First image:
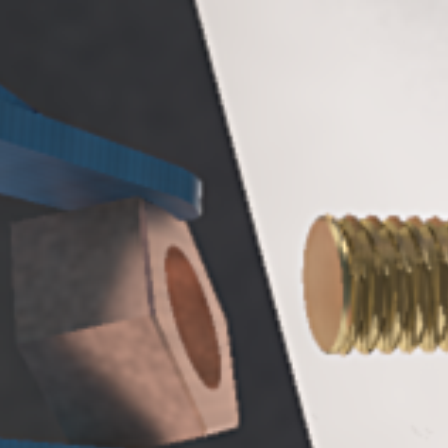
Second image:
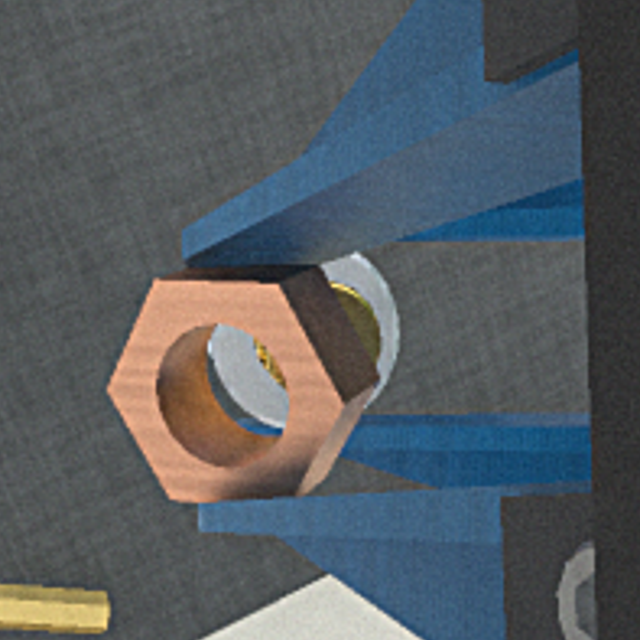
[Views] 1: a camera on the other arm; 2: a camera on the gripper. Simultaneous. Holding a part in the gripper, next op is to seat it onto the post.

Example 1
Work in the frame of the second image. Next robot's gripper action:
Tilt the part's back end 26° right and 10° up in the image, pivoting on its leading end. Shift the part 5 mm right and 2 mm up in the image. Then slide it straight on.
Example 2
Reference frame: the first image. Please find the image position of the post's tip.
(321, 285)
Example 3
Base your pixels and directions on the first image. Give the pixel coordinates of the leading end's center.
(194, 318)
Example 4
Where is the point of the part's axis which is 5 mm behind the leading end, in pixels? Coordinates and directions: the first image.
(123, 334)
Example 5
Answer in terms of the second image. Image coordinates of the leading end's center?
(267, 370)
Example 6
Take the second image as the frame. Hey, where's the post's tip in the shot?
(323, 343)
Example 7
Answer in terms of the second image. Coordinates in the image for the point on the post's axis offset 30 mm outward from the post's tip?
(374, 363)
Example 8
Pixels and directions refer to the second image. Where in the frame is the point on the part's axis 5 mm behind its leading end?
(241, 385)
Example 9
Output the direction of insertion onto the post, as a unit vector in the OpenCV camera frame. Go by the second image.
[-0.07, -0.25, 0.97]
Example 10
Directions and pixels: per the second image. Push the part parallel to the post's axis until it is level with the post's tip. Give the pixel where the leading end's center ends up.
(261, 364)
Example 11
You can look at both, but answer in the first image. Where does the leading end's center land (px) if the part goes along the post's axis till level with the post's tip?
(303, 316)
